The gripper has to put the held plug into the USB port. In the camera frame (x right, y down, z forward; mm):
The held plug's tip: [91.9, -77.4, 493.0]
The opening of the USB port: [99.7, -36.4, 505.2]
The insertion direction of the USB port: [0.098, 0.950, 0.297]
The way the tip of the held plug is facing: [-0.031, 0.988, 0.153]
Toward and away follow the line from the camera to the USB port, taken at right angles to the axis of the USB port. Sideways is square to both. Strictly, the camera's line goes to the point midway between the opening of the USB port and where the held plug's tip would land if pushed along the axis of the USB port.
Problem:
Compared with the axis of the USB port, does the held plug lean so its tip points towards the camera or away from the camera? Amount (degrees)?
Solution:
Towards, 10 deg
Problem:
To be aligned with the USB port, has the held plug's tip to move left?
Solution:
No
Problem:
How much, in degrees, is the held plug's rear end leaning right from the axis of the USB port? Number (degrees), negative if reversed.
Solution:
+6
